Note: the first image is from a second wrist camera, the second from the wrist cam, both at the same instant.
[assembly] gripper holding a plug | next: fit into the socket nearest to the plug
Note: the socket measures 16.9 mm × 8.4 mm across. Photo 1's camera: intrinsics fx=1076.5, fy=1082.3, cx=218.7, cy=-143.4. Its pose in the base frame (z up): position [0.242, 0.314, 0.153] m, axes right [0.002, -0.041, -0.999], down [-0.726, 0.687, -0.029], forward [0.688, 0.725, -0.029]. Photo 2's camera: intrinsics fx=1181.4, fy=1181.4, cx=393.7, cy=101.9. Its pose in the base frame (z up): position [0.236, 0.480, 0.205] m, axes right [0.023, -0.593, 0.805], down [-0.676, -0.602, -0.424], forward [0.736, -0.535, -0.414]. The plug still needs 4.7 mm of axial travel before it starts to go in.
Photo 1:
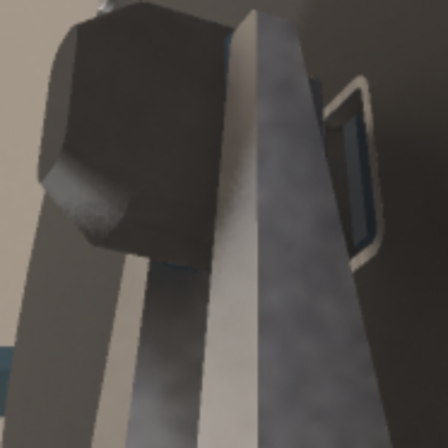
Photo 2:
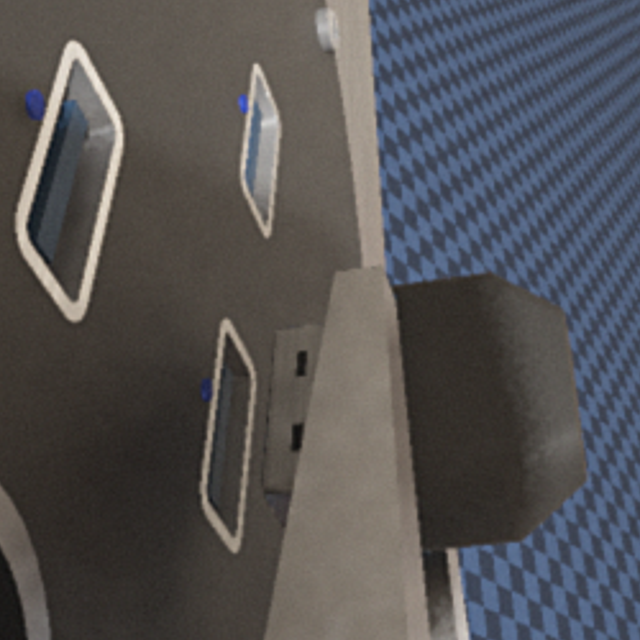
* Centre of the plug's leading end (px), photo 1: (307, 166)
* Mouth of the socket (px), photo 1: (347, 176)
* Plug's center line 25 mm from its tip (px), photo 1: (70, 104)
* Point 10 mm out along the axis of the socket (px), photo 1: (259, 152)
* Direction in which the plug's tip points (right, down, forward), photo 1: [0.90, 0.32, 0.31]
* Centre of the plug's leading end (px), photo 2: (280, 427)
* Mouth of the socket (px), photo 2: (230, 431)
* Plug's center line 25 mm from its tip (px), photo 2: (559, 393)
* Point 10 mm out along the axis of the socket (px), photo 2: (338, 419)
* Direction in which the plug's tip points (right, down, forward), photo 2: [-0.98, 0.16, 0.15]
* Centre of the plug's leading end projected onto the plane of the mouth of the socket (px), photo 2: (230, 432)
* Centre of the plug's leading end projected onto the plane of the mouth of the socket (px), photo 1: (347, 177)

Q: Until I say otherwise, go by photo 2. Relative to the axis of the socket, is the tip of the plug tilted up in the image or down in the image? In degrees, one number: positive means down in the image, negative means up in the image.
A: 0

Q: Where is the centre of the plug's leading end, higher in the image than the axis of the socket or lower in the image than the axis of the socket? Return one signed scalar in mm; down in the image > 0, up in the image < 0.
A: 0.1
